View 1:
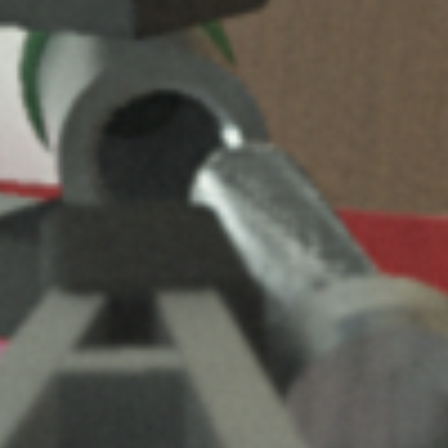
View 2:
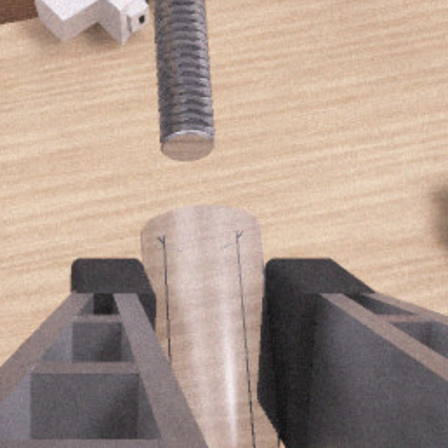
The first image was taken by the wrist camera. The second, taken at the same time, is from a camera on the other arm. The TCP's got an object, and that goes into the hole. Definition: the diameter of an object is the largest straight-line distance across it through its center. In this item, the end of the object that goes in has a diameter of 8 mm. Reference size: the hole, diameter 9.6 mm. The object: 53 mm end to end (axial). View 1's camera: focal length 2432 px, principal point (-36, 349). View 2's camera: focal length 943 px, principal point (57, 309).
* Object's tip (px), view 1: (250, 198)
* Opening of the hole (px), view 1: (163, 157)
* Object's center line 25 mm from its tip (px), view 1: (304, 290)
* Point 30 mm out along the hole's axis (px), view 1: (207, 252)
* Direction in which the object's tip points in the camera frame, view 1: [-0.01, -0.27, 0.96]
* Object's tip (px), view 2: (188, 148)
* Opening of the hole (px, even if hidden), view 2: (199, 232)
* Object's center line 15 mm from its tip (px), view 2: (182, 59)
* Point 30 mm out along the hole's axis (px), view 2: (187, 43)
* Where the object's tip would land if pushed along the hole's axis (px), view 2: (194, 247)
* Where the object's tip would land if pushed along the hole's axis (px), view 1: (224, 154)
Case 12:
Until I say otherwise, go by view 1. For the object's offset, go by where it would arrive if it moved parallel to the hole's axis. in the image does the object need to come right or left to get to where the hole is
left
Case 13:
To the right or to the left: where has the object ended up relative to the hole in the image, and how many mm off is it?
To the right, 4.3 mm
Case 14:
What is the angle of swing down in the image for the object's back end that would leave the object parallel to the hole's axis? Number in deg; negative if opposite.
0
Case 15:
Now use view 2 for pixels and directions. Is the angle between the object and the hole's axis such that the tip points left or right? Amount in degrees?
0°
